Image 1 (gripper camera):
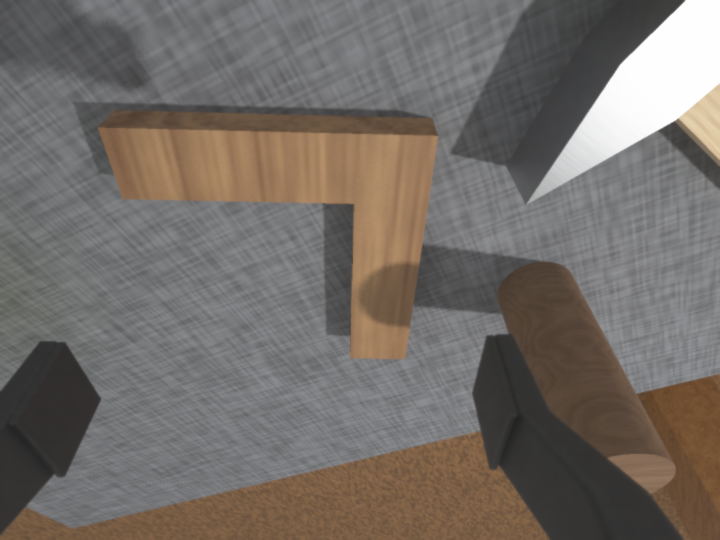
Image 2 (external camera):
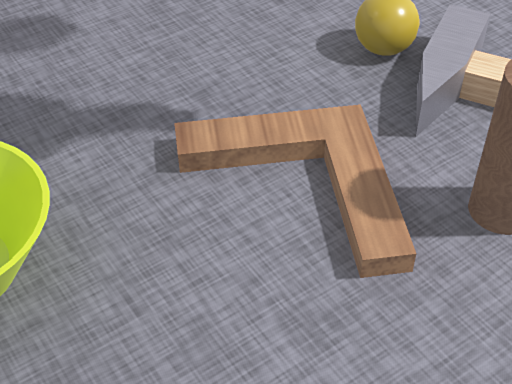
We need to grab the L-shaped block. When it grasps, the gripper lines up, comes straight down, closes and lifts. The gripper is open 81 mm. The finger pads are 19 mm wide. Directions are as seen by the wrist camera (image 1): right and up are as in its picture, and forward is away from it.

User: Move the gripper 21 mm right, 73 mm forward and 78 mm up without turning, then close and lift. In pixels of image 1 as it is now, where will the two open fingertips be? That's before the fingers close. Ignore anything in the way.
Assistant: [262, 112] and [486, 109]

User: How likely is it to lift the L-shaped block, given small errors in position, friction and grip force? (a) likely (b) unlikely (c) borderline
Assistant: b

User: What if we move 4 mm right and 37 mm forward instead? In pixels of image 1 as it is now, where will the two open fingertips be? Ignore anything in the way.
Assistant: [176, 343] and [461, 338]

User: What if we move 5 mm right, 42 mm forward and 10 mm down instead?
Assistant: [186, 373] and [460, 369]

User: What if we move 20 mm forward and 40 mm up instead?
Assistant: [133, 192] and [457, 187]

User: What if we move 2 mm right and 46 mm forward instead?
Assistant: [181, 338] and [447, 334]

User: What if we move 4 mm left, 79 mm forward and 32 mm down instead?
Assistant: [198, 410] and [414, 406]

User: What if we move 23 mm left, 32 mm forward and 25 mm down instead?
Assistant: [67, 437] and [363, 433]

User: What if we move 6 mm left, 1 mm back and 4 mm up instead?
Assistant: [52, 352] and [449, 346]

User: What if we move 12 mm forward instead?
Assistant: [115, 360] and [465, 354]
